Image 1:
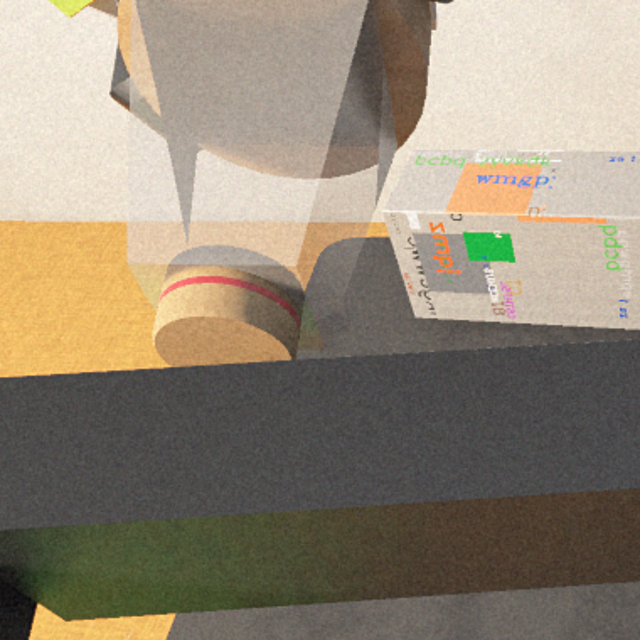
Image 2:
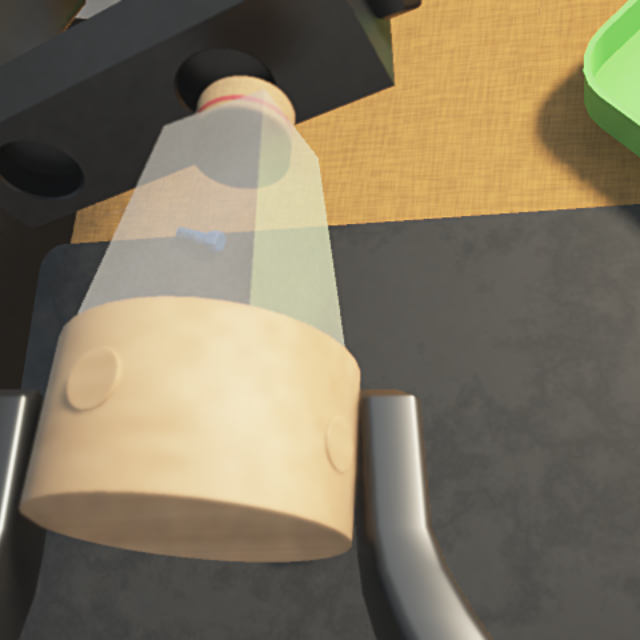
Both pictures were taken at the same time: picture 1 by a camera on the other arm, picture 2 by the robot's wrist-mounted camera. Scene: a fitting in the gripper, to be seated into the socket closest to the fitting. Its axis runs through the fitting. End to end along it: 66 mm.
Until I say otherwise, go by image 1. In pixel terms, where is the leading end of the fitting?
(224, 354)
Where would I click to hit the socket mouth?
(273, 427)
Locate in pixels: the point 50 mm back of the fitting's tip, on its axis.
(282, 44)
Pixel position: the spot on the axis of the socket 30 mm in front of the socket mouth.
(287, 214)
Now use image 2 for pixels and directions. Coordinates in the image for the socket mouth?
(225, 90)
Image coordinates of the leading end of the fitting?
(246, 111)
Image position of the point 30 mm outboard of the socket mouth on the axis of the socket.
(215, 236)
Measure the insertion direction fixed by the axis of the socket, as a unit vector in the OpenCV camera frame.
[0.01, -0.90, 0.44]
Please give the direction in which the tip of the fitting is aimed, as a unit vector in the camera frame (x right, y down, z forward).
[0.08, -0.91, 0.41]
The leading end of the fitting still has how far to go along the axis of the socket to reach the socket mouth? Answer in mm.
8.8 mm
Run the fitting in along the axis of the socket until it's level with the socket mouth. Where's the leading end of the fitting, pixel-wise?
(248, 71)
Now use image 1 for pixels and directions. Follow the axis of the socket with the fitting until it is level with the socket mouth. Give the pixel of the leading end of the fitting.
(217, 424)
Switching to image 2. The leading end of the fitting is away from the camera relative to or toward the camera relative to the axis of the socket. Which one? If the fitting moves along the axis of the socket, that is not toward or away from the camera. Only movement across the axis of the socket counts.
toward
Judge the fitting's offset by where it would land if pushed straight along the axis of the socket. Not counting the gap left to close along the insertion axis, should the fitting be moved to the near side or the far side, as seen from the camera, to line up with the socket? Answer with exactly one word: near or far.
far
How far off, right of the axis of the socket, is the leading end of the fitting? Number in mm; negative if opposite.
3.6
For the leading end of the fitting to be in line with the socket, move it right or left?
left
